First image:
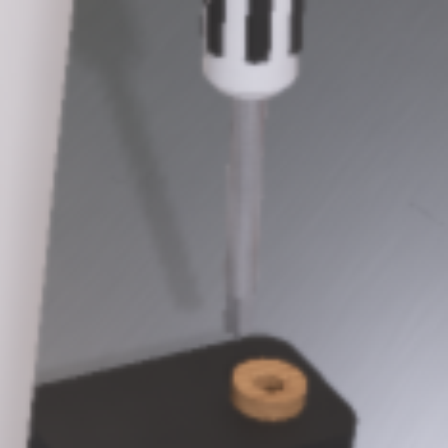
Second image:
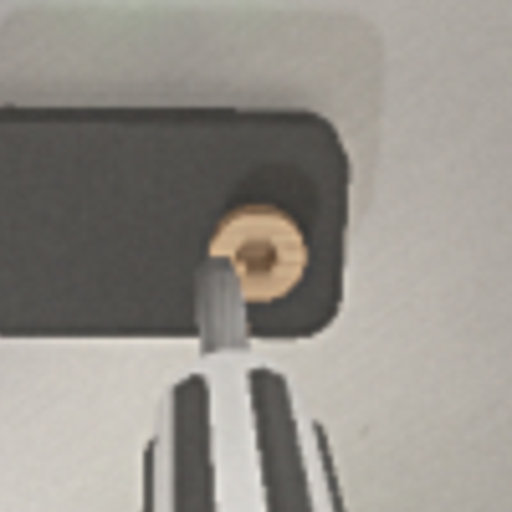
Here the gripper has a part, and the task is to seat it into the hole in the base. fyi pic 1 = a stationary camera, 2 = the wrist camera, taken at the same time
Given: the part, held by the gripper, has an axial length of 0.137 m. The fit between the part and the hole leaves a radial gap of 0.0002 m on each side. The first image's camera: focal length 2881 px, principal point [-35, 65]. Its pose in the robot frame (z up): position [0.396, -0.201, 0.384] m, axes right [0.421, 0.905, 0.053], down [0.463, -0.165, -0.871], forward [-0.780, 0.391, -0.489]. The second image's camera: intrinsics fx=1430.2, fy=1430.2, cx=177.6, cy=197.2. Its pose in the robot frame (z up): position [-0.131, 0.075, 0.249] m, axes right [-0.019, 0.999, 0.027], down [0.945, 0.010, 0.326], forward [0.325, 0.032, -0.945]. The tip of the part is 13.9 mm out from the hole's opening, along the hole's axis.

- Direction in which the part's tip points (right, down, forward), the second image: [0.00, -0.25, 0.97]
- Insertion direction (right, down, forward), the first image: [-0.05, 0.87, 0.49]
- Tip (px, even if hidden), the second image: [217, 273]
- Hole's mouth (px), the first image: [269, 380]

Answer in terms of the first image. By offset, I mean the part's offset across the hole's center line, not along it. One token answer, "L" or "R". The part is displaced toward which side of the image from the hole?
L

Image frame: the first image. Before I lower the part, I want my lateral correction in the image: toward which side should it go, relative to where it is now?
The right.
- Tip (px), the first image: [238, 329]
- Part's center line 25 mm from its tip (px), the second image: [222, 323]

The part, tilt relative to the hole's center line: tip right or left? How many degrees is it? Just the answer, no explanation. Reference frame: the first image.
4° right

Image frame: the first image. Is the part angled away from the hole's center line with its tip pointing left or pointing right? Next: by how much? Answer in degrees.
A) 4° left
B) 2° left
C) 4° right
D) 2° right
C

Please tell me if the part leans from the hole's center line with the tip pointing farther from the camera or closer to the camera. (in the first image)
Closer
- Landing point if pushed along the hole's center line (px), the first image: [232, 381]
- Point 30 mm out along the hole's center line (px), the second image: [273, 328]
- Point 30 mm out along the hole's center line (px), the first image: [284, 266]
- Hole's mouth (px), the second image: [258, 257]
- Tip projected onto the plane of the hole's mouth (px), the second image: [213, 243]
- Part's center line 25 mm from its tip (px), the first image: [243, 229]

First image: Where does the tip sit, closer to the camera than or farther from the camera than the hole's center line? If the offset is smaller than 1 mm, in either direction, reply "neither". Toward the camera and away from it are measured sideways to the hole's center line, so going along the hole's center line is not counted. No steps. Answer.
Closer

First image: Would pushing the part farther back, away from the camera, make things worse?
No

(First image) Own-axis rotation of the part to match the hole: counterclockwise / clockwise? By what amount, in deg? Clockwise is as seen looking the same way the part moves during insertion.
Hard to tell from this view: somewhere between 13° clockwise and 18° counterclockwise. I'd look again from closer, or from another side.

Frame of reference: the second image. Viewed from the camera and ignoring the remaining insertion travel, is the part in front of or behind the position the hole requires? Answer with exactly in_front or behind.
in_front

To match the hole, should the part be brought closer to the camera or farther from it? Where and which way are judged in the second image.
Farther
